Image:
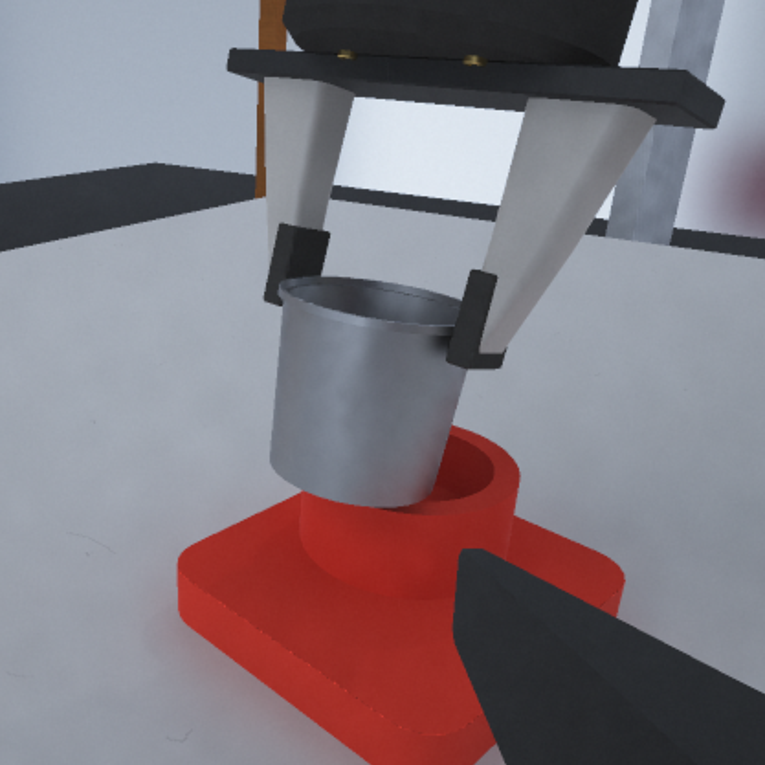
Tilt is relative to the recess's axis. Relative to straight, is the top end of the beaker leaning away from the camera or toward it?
It leans 5 degrees away from the camera.
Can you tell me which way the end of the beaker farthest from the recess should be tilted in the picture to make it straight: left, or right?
Left
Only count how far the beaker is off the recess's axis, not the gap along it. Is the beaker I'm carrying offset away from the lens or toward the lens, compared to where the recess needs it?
It's offset toward the lens.
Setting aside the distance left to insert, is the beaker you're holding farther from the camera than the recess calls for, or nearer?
Nearer
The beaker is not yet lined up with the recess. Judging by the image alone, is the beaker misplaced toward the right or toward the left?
Toward the left
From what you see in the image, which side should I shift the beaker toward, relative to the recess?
The right
